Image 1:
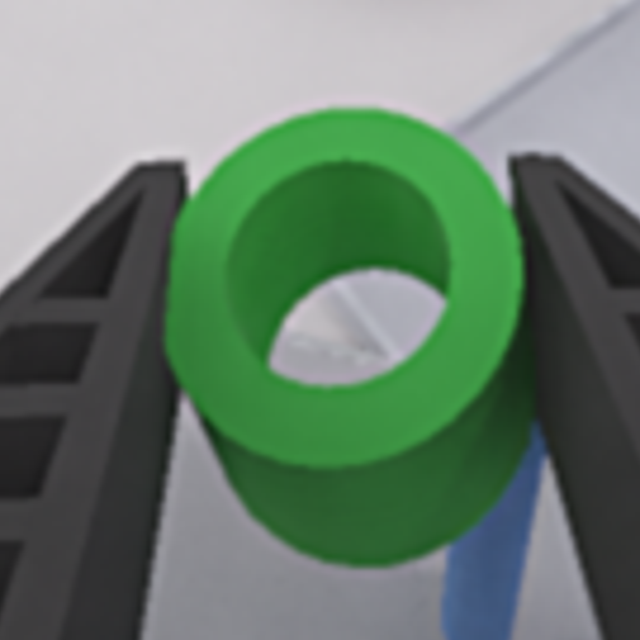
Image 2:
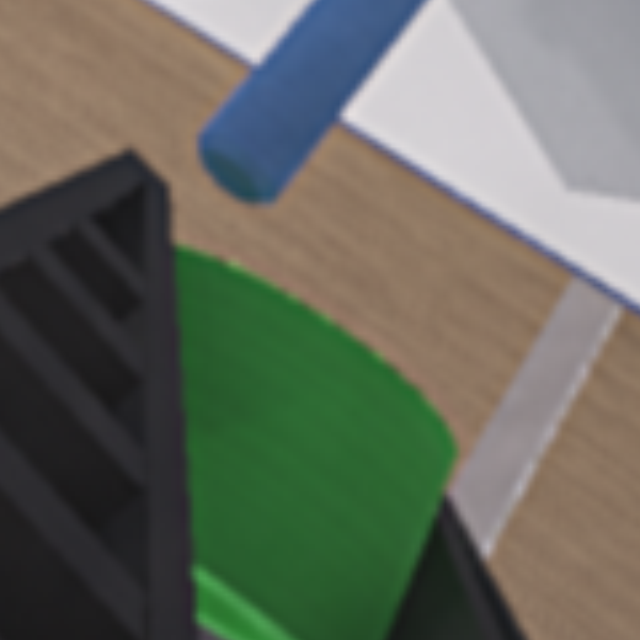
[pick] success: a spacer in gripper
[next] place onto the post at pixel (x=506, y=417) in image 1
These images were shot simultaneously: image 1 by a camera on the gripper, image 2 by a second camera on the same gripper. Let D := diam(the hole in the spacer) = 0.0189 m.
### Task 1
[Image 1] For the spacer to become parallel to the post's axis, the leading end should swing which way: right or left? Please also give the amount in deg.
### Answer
9 degrees left
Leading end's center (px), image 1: (369, 373)
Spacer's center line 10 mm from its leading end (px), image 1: (352, 315)
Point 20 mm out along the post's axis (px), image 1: (523, 299)
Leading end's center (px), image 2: (283, 350)
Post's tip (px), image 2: (229, 177)
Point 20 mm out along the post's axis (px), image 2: (68, 377)
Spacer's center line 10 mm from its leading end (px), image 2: (223, 471)
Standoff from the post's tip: 6.1 mm
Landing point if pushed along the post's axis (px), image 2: (325, 290)
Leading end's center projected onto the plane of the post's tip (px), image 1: (369, 406)
